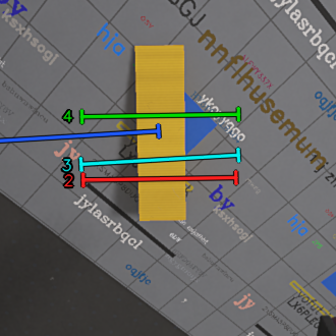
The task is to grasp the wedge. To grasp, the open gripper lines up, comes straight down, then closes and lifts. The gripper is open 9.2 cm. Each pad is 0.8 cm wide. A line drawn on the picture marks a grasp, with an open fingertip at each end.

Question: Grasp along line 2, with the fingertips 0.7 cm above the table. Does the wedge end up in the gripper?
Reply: Yes
